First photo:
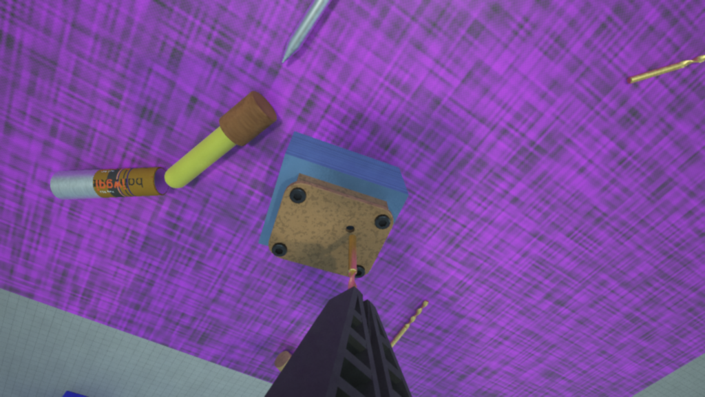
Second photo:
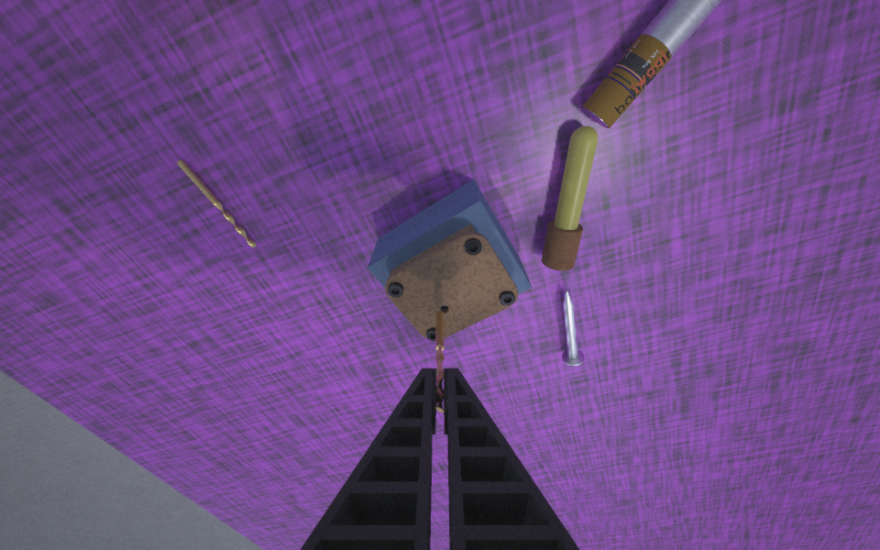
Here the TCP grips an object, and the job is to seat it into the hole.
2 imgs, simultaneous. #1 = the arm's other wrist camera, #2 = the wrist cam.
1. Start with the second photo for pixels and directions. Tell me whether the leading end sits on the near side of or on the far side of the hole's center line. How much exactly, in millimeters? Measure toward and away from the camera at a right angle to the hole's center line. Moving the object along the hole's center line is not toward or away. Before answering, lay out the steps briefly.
The second photo: leading end at (440, 313), hole at (444, 309)
The first photo: leading end at (352, 237), hole at (350, 229)
Let g be the gap along the axis, d the offset away from the second photo's camera, and s the offset to the right in the second photo
s ≈ -1.9 mm
In the second photo it looks 1.7 mm out along the axis: 0.6 g + 0.8 d + 0.01 s = 1.7
In the first photo it looks 3.2 mm out along the axis: 0.56 g - 0.49 d - 0.67 s = 3.2
Solving: g = 3.2 mm, d = -0.3 mm
Final answer: near side, 0.3 mm
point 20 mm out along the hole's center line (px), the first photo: (351, 259)
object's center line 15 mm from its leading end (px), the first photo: (352, 260)
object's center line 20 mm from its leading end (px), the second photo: (440, 345)
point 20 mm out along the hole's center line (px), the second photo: (445, 341)
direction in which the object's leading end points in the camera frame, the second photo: [0.00, -0.49, 0.87]
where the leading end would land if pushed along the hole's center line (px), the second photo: (440, 309)
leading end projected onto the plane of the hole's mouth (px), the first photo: (352, 232)
